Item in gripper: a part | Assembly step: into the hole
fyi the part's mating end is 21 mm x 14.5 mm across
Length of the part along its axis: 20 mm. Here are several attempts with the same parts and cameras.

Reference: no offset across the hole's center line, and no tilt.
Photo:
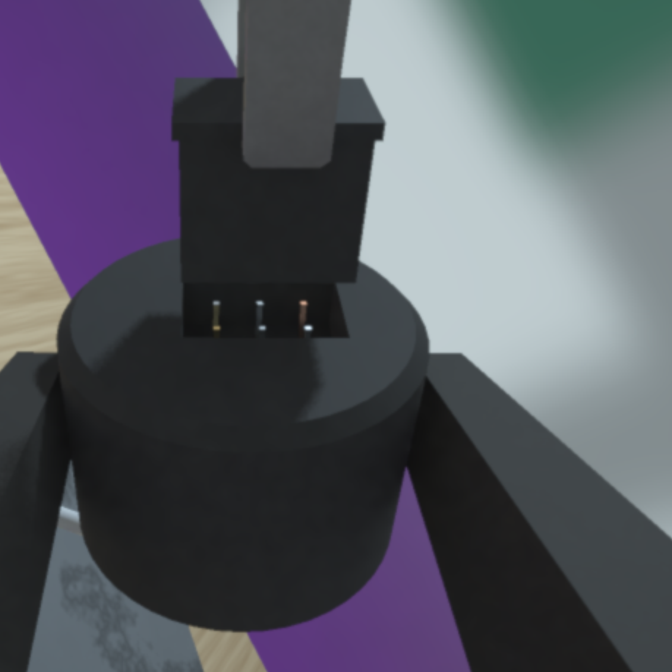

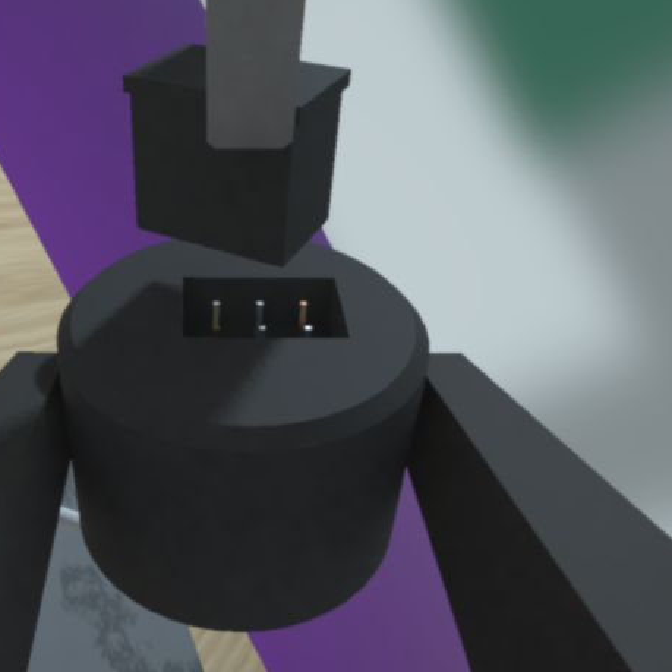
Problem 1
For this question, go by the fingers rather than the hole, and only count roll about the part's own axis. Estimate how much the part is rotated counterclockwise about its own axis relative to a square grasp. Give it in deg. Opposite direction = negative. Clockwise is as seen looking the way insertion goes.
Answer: -29
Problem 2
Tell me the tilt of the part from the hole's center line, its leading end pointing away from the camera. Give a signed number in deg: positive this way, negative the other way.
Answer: 0
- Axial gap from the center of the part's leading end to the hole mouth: 8.9 mm

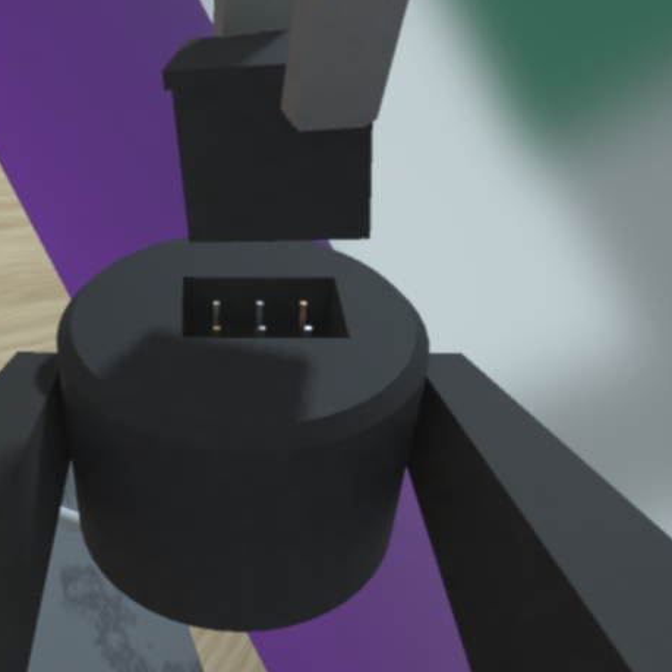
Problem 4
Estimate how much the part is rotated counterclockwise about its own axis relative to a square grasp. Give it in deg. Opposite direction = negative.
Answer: -25
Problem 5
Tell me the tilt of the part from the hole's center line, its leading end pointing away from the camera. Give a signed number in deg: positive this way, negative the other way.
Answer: -3
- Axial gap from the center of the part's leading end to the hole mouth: 13.1 mm

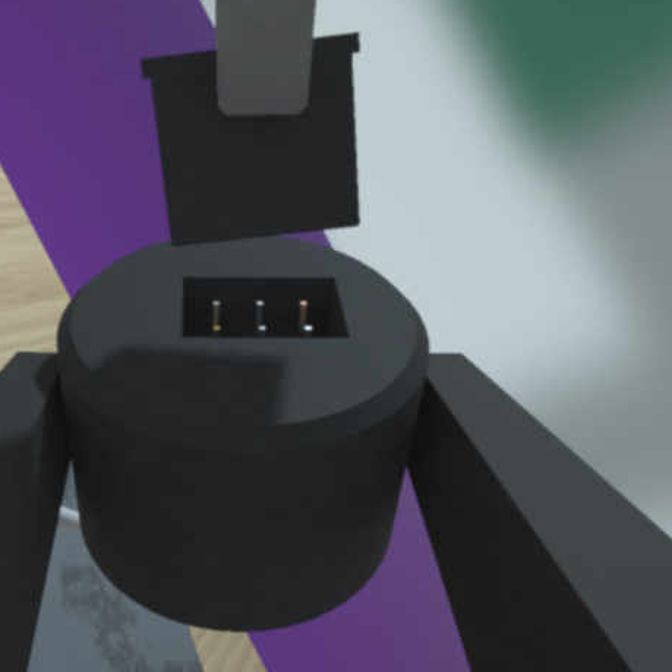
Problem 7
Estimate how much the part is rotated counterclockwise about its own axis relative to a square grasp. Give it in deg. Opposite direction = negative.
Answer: 1
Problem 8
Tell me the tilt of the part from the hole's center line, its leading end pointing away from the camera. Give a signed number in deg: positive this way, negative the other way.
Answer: -16
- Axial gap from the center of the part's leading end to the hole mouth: 13.6 mm

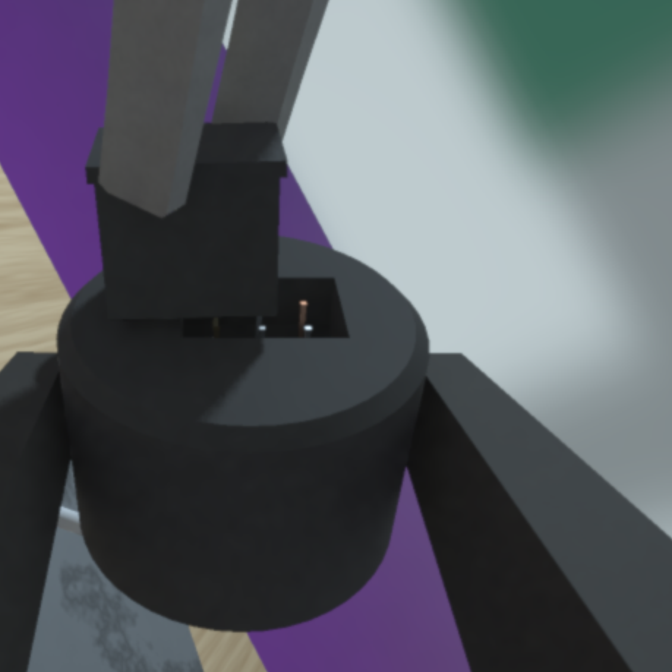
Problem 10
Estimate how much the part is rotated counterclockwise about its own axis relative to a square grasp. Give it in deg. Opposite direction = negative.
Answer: 30
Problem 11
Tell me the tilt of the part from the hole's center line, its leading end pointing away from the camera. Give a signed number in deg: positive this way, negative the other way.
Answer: -4
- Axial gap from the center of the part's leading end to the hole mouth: 1.9 mm

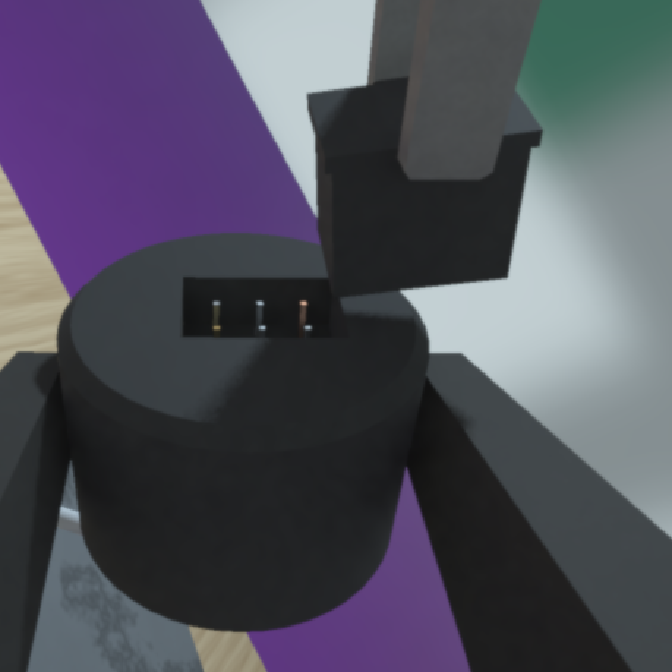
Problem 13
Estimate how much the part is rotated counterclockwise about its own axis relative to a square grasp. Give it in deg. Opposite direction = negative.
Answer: 1
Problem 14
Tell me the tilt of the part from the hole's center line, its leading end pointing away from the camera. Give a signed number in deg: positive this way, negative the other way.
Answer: 9
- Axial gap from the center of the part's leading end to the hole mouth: 7.3 mm

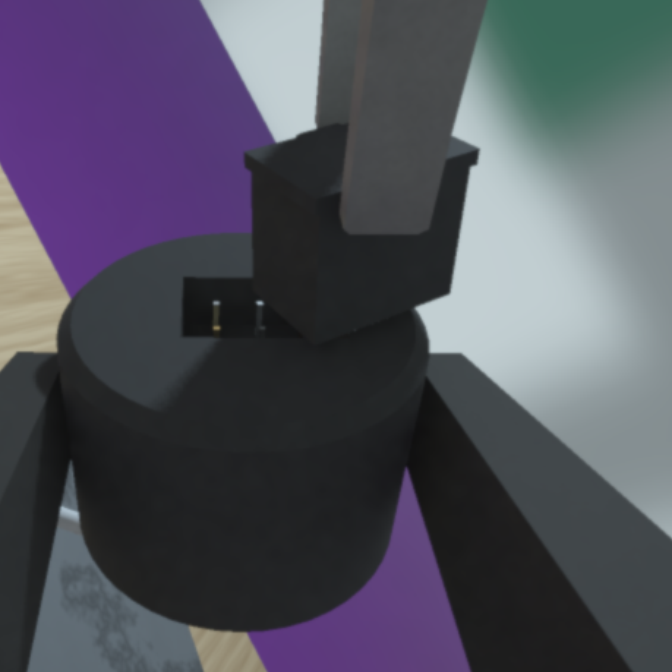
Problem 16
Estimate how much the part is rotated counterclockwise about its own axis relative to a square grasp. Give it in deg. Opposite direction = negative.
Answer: 28
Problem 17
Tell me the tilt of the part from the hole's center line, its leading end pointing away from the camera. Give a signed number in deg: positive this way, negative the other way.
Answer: 1
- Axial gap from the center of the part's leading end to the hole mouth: 1.8 mm

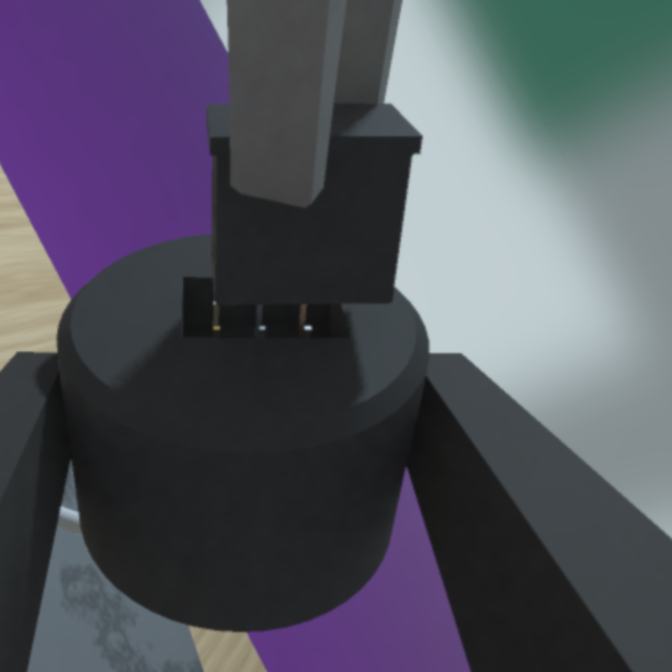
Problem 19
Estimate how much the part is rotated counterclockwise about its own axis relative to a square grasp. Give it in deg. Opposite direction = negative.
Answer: 27
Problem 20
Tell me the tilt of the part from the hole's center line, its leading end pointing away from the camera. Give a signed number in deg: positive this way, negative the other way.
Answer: -6
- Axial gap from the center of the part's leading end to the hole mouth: 5.6 mm
